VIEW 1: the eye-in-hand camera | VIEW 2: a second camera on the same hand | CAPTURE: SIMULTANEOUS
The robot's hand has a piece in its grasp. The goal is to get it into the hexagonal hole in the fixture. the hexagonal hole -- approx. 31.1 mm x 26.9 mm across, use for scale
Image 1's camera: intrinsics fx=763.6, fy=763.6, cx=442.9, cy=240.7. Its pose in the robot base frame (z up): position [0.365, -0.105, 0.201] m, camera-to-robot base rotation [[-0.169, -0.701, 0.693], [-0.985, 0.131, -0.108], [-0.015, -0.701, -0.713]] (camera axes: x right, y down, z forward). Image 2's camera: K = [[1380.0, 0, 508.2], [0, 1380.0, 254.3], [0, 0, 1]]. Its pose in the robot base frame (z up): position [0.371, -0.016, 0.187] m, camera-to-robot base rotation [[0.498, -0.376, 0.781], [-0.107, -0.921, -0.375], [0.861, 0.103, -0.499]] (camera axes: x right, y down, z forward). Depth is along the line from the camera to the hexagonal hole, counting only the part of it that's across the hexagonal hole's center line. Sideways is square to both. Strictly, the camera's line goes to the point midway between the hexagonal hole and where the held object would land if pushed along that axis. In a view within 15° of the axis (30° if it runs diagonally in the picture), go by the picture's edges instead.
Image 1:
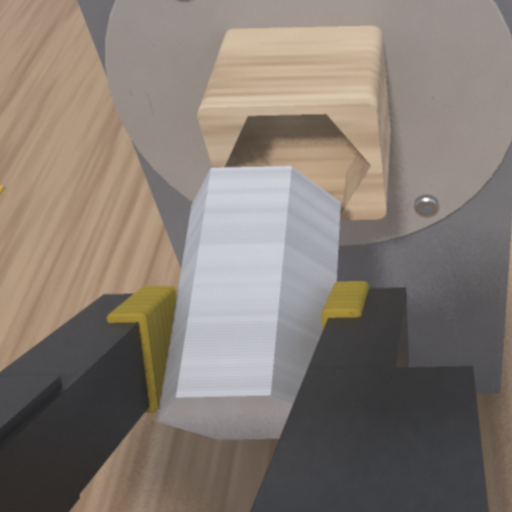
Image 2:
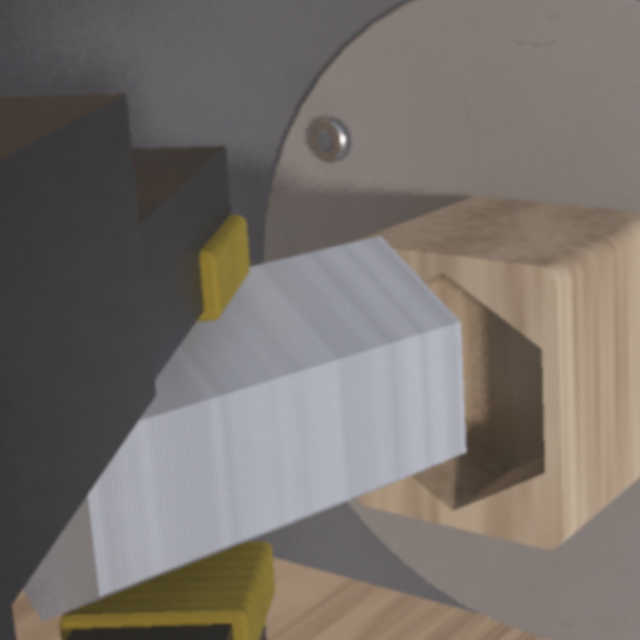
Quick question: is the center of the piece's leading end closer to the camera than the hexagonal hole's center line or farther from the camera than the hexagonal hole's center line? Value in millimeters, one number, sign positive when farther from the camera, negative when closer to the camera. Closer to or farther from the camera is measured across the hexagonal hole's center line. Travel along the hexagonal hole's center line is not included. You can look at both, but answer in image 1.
5
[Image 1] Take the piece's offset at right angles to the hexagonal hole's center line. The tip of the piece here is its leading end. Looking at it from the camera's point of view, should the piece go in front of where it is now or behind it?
front
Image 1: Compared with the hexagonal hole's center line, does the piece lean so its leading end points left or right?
Left
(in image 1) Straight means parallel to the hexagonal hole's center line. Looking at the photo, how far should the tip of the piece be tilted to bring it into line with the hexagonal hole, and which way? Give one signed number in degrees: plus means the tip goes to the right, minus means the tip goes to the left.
5°
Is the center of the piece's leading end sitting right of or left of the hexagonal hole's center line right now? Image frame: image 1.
Left
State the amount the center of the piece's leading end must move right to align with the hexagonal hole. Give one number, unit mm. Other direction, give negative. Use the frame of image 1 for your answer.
5
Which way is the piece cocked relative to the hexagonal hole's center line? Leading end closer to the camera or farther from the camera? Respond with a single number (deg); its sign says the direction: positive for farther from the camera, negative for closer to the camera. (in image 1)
-15
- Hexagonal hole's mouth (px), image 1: (297, 167)
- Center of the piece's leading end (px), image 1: (266, 203)
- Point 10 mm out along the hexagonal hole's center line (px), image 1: (291, 199)
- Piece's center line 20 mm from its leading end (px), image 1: (256, 291)
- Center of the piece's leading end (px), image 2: (387, 362)
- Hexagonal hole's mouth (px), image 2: (447, 394)
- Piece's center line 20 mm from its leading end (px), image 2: (244, 407)
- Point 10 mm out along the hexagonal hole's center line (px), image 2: (400, 421)
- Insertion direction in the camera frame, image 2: [0.51, -0.23, 0.83]
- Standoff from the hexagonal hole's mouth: 8 mm
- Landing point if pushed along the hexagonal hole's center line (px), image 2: (423, 343)
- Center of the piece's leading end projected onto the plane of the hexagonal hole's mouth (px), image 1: (271, 179)
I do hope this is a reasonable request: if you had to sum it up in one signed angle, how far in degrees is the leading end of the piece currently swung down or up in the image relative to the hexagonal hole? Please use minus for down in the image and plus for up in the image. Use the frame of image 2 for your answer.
-8°
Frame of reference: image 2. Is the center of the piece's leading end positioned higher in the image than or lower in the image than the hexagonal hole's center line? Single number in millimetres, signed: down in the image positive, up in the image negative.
-7
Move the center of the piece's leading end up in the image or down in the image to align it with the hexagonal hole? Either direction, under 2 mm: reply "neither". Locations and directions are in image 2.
Down
